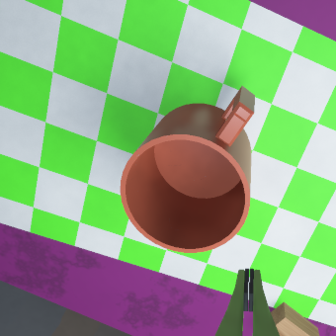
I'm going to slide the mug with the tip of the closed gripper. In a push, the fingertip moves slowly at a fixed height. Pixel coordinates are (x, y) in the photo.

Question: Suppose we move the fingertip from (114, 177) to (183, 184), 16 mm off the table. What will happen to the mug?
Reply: It slides, and turns counterclockwise by about 30° (seen from above).
